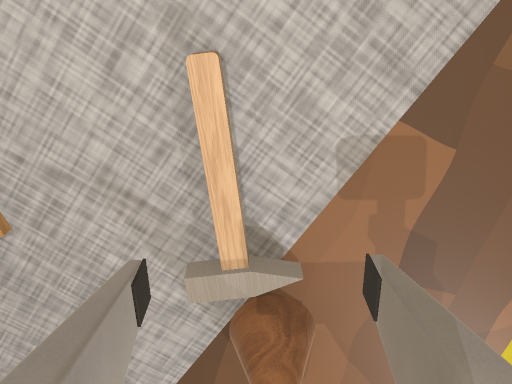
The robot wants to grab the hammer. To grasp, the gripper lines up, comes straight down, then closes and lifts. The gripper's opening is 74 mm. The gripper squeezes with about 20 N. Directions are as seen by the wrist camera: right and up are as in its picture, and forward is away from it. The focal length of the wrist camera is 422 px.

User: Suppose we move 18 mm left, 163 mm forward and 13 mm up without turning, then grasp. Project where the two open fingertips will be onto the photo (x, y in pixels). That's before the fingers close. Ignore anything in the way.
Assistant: [180, 214] and [281, 212]

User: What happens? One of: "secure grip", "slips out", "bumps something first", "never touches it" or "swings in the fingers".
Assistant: secure grip
